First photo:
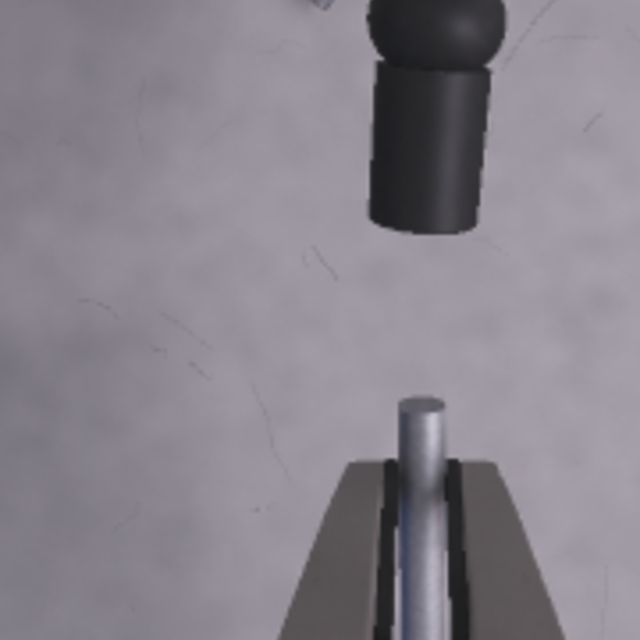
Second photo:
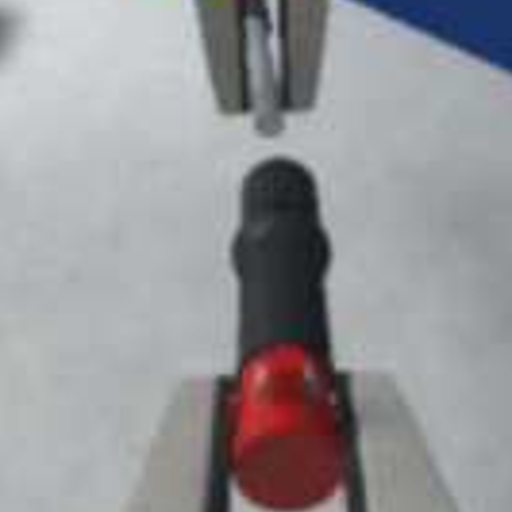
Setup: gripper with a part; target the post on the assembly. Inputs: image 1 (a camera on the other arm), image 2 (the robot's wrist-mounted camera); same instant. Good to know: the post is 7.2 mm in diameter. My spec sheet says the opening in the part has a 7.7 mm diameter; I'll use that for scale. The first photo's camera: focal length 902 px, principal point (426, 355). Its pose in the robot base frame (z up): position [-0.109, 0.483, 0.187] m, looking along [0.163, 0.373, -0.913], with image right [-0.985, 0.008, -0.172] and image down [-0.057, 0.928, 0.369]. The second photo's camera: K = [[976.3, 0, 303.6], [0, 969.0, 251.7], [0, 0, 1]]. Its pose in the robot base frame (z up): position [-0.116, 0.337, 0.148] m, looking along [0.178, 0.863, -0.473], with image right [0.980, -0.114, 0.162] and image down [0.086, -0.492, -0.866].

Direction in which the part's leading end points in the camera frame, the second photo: [-0.04, -0.48, 0.88]
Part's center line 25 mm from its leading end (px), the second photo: (281, 250)
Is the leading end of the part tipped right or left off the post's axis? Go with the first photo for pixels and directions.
Left
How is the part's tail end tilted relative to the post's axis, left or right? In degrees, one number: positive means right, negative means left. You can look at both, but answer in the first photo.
4
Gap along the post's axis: 0.027 m
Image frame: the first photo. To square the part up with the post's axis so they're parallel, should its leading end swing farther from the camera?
No
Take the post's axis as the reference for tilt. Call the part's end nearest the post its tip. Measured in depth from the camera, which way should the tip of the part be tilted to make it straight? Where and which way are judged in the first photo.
Toward the camera
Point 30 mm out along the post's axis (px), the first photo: (421, 201)
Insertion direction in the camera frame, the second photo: [-0.10, -0.54, 0.83]
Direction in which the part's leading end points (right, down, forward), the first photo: [-0.07, 0.92, 0.39]
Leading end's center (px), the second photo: (279, 191)
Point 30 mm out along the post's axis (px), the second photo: (281, 189)
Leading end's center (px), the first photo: (422, 220)
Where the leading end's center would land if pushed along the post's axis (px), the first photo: (422, 399)
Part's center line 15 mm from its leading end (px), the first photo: (430, 111)
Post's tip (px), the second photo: (269, 124)
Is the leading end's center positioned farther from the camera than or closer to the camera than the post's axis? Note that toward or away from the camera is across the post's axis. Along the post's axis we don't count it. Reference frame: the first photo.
Farther
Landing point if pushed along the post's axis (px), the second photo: (269, 133)
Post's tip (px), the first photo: (421, 405)
